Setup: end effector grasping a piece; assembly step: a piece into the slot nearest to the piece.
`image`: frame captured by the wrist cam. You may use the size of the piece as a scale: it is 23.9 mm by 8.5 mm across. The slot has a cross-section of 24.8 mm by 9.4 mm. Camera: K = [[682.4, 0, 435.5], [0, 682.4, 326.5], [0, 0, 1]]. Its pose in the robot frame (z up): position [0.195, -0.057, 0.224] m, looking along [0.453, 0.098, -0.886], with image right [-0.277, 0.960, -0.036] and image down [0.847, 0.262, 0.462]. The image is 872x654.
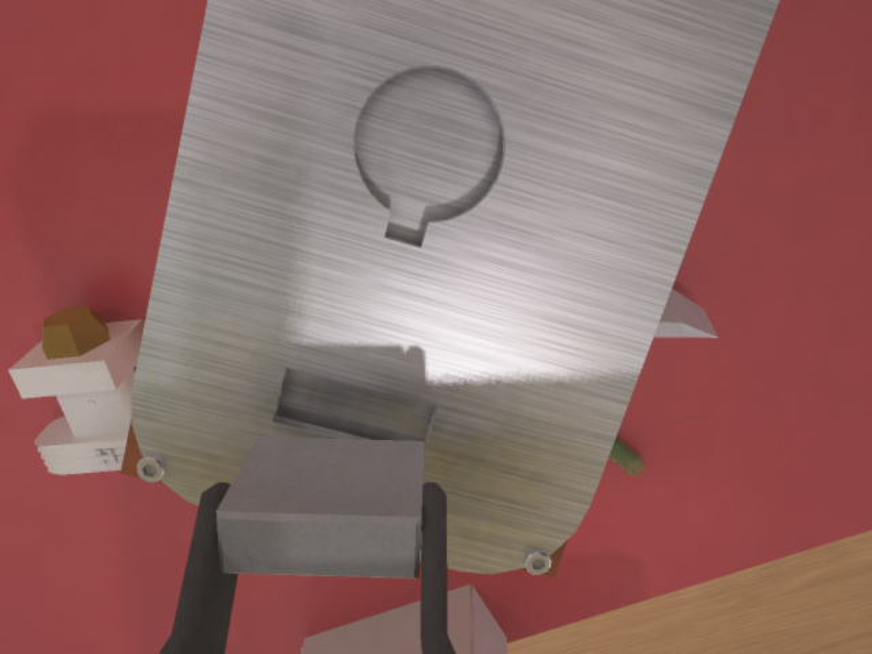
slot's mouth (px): x=355, y=414
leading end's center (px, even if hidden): x=341, y=463
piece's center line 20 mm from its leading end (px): x=319, y=545
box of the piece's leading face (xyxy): [263, 438, 419, 487]
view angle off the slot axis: 22°
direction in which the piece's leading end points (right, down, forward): [0.00, -0.30, 0.96]
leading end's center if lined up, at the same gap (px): x=349, y=441
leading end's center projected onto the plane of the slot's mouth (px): x=348, y=434
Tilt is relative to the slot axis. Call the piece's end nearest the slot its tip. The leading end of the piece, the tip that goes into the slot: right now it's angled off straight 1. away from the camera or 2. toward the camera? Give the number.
2
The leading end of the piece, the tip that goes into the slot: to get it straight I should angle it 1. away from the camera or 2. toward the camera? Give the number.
1
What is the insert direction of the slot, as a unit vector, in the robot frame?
[0.24, 0.00, -0.97]
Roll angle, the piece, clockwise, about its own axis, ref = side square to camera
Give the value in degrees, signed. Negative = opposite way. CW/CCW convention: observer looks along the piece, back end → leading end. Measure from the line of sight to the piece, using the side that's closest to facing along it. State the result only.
-14
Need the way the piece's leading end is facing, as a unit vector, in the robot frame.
[0.18, 0.02, -0.98]
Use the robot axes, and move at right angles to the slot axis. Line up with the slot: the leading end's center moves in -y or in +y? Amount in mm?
+y, 0.2 mm
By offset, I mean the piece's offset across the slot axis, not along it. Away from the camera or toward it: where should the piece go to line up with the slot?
Toward it
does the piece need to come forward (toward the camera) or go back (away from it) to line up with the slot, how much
forward, 3.6 mm
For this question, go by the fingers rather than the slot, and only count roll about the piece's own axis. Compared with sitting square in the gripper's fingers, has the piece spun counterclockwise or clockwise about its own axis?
clockwise
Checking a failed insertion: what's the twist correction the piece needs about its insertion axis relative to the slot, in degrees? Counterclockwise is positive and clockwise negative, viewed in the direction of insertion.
-14°
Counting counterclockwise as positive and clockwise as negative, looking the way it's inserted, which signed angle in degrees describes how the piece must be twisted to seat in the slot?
-14°
